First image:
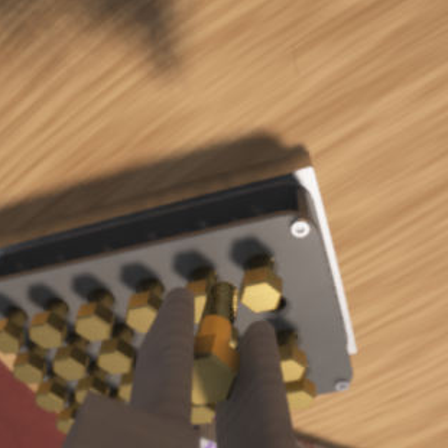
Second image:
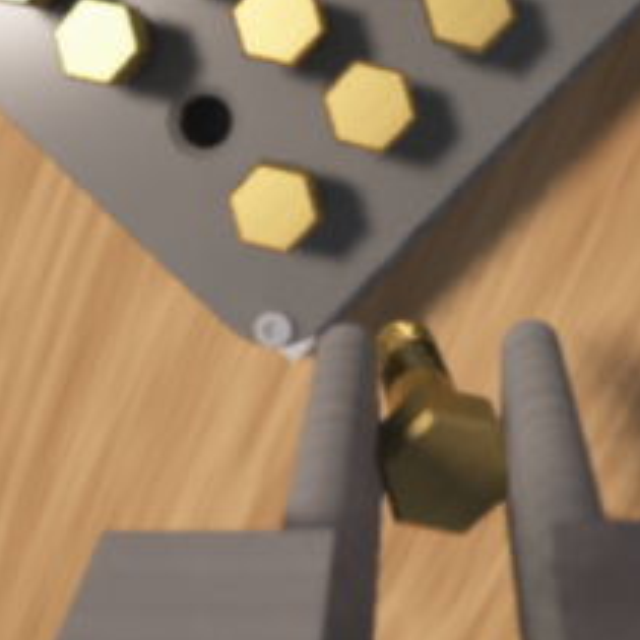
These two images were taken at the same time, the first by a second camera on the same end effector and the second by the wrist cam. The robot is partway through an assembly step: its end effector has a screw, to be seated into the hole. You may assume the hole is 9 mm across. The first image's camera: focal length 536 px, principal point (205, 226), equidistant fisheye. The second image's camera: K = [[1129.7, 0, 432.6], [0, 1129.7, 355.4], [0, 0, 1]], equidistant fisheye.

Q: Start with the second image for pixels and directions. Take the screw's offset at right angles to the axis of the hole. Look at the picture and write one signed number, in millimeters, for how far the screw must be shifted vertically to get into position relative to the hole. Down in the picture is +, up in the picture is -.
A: -28.1 mm

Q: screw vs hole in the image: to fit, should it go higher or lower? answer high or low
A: high

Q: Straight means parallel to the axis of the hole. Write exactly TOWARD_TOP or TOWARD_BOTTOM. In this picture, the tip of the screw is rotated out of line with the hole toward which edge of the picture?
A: TOWARD_TOP

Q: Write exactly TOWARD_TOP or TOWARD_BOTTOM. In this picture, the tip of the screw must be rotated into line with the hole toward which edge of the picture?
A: TOWARD_BOTTOM

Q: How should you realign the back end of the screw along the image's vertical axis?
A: Tilt it up

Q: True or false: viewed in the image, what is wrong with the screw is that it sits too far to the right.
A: True

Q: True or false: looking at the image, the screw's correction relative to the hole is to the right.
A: False

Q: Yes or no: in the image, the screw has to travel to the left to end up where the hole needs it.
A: Yes

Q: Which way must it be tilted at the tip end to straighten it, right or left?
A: right

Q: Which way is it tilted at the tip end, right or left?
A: left
